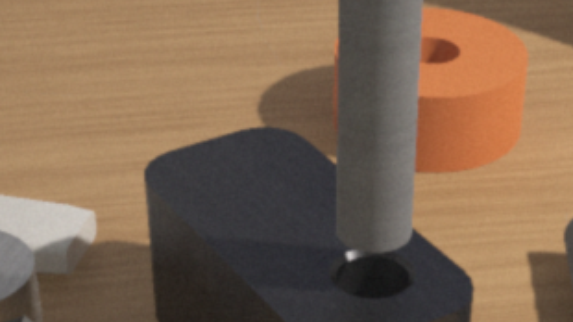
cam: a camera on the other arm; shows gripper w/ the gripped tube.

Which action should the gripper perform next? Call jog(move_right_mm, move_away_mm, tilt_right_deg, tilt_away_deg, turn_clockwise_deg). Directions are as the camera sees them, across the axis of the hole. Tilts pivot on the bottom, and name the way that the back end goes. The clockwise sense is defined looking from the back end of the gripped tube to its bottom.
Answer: jog(0.0, 0.0, 0, 0, 0)
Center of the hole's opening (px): (372, 273)
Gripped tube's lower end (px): (373, 230)
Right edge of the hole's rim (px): (410, 274)
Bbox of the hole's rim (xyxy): [335, 251, 410, 295]
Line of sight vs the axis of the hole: 55 degrees
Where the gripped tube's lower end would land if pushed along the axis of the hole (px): (372, 273)
